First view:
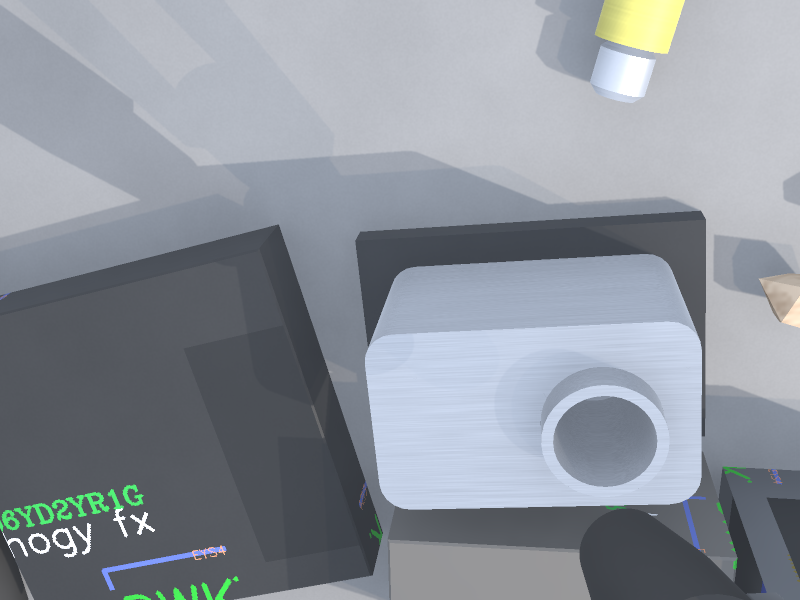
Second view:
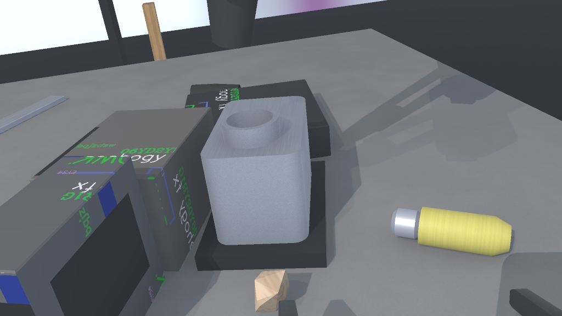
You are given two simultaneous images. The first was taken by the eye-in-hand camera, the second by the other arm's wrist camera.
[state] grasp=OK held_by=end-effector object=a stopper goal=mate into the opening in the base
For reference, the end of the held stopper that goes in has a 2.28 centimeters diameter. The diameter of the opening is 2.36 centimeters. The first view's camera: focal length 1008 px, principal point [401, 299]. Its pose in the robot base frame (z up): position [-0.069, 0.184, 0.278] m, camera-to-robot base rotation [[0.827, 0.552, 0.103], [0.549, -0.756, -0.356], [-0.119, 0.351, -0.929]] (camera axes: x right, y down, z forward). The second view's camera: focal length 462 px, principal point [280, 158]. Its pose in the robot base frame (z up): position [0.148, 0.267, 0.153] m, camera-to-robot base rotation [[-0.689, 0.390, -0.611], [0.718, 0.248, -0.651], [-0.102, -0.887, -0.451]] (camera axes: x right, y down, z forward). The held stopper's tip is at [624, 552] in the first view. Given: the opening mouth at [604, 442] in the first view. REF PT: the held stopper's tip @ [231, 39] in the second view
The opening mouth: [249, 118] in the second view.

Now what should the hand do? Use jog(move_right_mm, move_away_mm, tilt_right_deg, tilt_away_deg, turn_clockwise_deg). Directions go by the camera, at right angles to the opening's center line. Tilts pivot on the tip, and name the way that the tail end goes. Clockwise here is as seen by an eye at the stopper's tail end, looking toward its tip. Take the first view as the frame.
jog(-0.8, -3.0, -12, 10, 0)
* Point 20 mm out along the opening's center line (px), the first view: [611, 487]
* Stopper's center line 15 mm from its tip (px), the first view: [647, 584]
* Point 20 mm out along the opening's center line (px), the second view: [244, 79]
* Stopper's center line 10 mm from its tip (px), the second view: [231, 18]
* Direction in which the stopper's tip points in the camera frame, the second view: [-0.08, 0.77, 0.63]
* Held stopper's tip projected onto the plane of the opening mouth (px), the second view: [243, 119]
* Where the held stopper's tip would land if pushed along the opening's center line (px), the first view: [609, 453]
